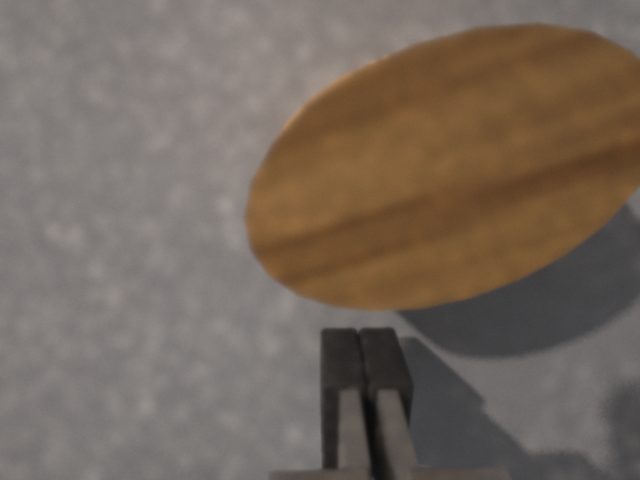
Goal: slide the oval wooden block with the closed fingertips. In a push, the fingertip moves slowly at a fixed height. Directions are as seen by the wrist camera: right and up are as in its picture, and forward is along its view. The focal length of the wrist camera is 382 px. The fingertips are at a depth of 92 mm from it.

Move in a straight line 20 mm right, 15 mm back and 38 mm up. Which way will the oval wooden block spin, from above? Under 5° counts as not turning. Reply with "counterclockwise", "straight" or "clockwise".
counterclockwise

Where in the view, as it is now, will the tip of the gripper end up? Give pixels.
(459, 209)

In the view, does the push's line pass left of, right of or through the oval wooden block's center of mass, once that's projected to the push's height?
Right of it
